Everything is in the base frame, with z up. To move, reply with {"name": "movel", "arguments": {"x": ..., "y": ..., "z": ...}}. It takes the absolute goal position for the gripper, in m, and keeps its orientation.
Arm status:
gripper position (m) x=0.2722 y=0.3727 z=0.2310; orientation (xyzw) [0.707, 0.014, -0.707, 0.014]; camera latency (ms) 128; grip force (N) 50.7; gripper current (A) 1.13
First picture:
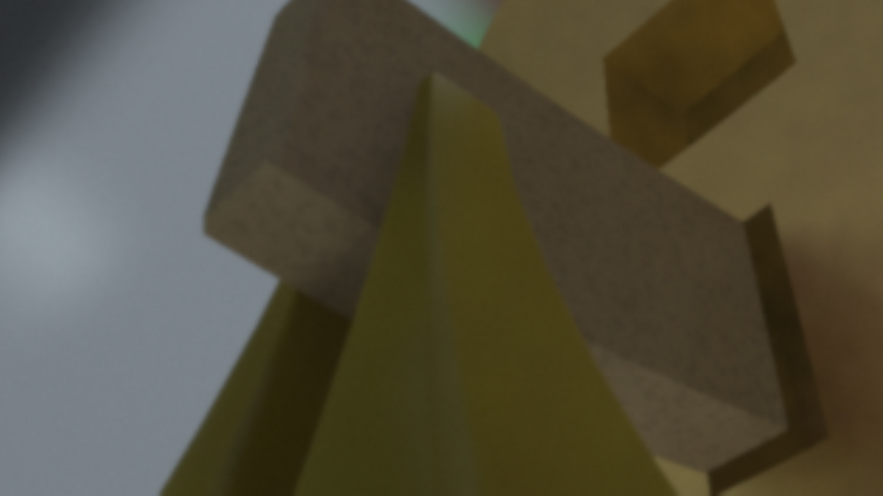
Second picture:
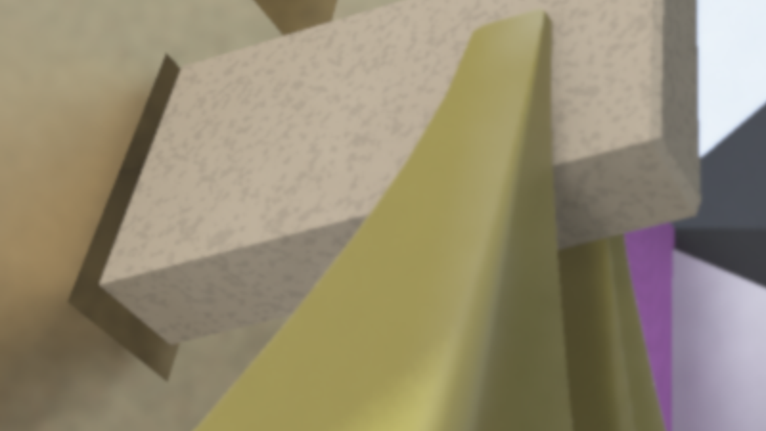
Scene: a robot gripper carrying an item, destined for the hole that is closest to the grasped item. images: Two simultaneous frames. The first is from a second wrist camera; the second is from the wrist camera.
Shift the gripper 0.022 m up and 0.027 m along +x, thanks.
{"name": "movel", "arguments": {"x": 0.2992, "y": 0.3727, "z": 0.2530}}
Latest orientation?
[0.707, 0.014, -0.707, 0.014]
